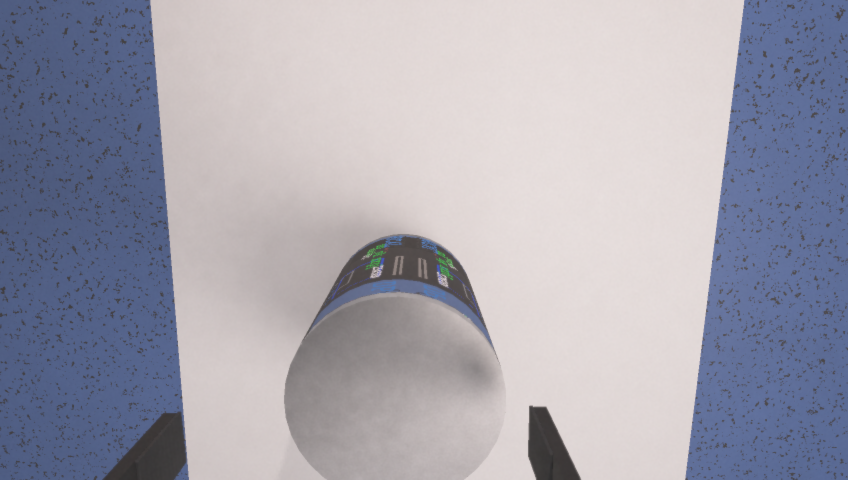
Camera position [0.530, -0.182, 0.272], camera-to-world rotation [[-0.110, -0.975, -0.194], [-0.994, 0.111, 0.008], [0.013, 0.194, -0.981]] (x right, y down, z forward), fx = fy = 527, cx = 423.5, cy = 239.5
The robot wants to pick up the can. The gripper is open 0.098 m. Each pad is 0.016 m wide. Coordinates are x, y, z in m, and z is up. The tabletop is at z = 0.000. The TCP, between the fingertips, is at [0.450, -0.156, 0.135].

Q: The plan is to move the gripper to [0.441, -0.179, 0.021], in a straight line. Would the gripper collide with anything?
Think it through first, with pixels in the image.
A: Path of the gripper's tip: [356, 433] to [431, 318]
Height above the table: 0.135 m to 0.021 m
After 0.101 m, the body of the gripper hits the can at [505, 405].
Answer: Yes.

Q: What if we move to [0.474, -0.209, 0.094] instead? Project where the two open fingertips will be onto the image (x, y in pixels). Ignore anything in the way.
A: [372, 293] and [651, 289]
